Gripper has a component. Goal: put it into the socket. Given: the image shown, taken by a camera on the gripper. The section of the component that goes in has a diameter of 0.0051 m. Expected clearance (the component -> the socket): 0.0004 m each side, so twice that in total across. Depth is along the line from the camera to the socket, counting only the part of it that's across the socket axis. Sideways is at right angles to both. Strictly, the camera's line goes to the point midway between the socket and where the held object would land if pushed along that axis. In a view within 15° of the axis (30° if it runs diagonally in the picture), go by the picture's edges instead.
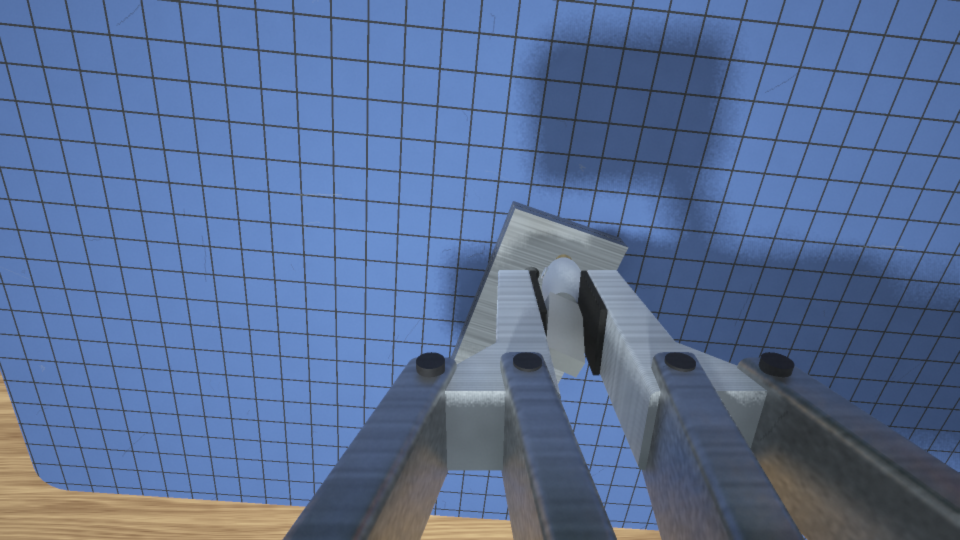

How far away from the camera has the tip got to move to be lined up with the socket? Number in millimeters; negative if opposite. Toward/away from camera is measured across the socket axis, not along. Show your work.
Tip at (563, 262), socket at (530, 274)
Gap along the axis ≈ 16.8 mm
Pushed straight in, it lands at (554, 242)
Its miss has a component of 23.0 px toward the camera
Scale that way ≈ 2.76 px/mm
Offset = 23.0 / 2.76 = 8.3 mm
Final answer: 8.3
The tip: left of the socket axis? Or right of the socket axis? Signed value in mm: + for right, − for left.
10.9
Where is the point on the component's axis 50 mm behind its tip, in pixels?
(561, 358)
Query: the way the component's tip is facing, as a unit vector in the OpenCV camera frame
[0.18, -0.40, 0.90]
